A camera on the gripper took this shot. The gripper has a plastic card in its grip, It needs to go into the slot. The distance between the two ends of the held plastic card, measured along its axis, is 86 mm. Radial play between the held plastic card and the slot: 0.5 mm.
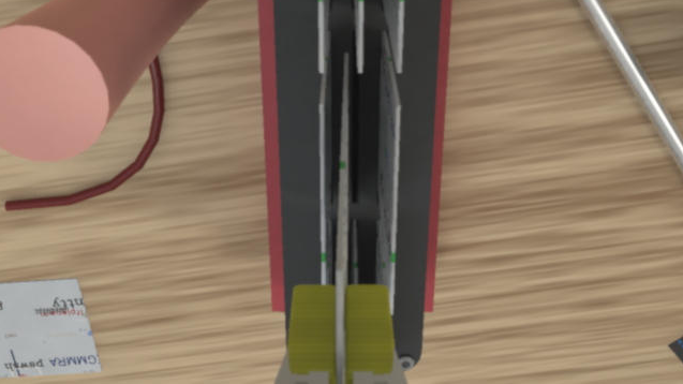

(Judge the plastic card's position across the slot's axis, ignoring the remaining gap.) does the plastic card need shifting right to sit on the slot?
yes

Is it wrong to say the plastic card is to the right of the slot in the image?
Yes

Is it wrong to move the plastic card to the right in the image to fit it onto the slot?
No

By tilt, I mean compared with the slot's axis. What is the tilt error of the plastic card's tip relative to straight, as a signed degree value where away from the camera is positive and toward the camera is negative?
-2°

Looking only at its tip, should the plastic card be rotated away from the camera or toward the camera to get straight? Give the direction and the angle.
Away from the camera, 2°
